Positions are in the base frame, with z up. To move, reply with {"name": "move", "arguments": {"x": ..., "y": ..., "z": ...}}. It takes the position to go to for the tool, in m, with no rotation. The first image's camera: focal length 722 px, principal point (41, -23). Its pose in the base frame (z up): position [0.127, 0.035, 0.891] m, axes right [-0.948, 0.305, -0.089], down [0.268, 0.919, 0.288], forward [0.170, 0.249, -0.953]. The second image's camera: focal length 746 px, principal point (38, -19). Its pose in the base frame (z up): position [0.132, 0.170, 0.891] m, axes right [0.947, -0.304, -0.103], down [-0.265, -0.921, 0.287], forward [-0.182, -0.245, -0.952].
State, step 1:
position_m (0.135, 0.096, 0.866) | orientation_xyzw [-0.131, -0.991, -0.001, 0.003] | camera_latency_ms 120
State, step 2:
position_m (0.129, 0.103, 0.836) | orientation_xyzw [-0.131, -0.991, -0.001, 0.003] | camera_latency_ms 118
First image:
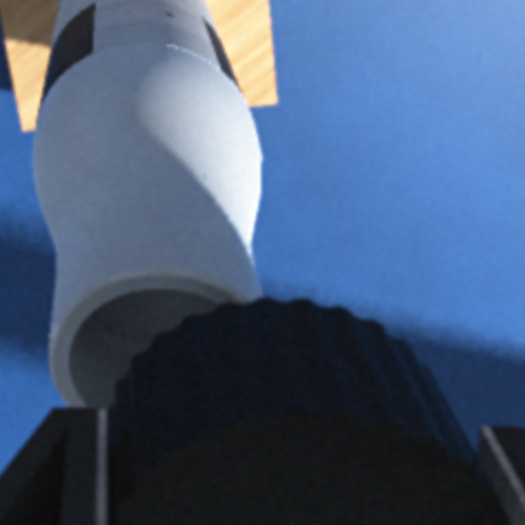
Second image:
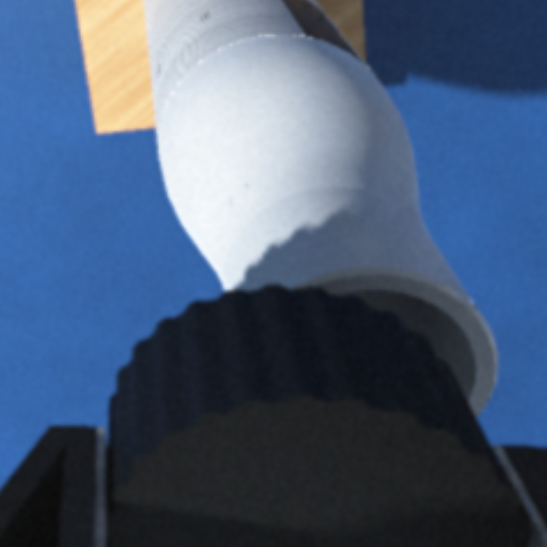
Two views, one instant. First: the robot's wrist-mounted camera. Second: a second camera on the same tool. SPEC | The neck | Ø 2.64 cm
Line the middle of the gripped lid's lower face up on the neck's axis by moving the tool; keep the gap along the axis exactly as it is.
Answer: {"name": "move", "arguments": {"x": 0.139, "y": 0.100, "z": 0.836}}

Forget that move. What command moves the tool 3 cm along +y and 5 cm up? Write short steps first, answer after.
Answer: Now at (0.129, 0.103, 0.836)
Move by (0.000, 0.030, 0.050)
x: 0.129 + 0.000 = 0.129
y: 0.103 + 0.030 = 0.133
z: 0.836 + 0.050 = 0.886
Answer: {"name": "move", "arguments": {"x": 0.129, "y": 0.133, "z": 0.886}}

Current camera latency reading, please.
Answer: 118 ms
